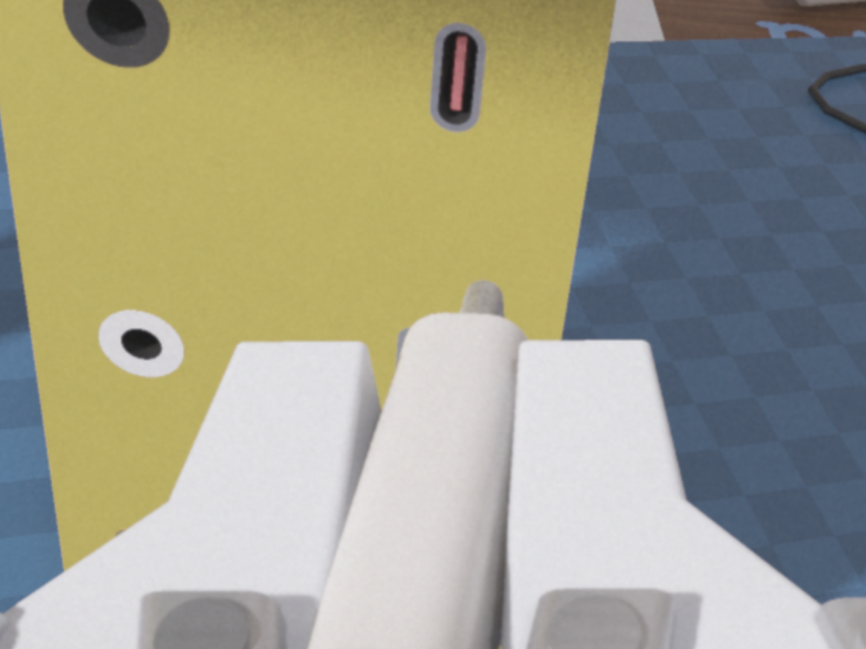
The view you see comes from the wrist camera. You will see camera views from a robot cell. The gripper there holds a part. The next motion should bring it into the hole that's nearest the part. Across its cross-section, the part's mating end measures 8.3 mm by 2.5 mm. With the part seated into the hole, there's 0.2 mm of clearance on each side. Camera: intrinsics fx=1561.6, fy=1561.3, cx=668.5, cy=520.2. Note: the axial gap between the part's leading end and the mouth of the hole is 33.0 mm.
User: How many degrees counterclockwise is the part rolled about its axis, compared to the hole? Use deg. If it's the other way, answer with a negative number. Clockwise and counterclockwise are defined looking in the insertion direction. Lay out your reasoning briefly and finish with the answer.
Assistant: Across its leading end, its midline runs from [469, 331] to [506, 332]
Matched to the hole, that would run from [469, 328] to [506, 335]
So it's rolled about 10° counterclockwise
Final answer: +10
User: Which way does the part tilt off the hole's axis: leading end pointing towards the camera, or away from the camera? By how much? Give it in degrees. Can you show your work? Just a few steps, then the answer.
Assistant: If it were straight, the part would be seen about 39° from end-on
It's seen about 33° from end-on
Its tail end leans 39 - 33 = 6° towards the camera, so its leading end points away from the camera
Final answer: away, 6°
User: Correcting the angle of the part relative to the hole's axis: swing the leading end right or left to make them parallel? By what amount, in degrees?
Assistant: left, 2°
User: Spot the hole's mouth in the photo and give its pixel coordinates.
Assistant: [457, 78]
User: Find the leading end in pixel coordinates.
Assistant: [487, 331]
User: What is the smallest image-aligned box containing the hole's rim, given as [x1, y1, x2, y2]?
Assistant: [437, 30, 478, 124]
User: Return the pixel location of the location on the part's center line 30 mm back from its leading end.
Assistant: [413, 635]
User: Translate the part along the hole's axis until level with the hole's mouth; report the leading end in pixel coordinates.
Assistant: [531, 85]
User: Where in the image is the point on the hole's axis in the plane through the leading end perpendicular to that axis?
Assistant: [397, 323]
